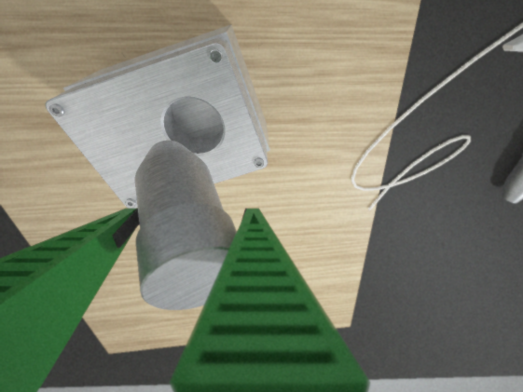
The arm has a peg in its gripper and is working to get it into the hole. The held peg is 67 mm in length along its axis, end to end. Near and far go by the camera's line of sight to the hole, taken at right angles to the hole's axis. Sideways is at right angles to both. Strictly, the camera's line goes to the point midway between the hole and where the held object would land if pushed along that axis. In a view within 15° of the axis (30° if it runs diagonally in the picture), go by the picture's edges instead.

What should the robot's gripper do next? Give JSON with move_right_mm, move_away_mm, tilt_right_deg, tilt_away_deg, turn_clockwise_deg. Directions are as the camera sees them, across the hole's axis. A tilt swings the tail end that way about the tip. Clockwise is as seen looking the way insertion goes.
{"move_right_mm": 4.8, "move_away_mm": 2.2, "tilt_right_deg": -20, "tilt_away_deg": 0, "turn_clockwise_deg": 0}
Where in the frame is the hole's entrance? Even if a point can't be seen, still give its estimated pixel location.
(193, 128)
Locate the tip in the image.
(168, 156)
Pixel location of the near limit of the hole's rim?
(205, 103)
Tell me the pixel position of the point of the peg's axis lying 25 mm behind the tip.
(177, 193)
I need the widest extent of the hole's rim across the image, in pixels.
62
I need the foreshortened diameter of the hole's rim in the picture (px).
52
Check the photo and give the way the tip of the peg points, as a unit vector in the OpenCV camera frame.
[-0.41, -0.69, 0.60]
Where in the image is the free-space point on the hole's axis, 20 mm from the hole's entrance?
(187, 142)
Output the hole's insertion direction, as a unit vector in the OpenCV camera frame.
[-0.13, -0.59, 0.79]
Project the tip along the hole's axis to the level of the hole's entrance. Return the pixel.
(187, 120)
